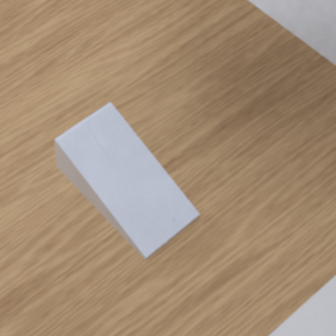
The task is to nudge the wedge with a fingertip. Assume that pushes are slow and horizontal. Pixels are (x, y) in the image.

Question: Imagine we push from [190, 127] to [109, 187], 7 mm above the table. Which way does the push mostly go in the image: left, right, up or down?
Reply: left

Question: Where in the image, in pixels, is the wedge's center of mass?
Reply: [114, 169]

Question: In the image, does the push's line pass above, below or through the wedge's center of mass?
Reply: Below it

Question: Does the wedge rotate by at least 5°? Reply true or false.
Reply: true
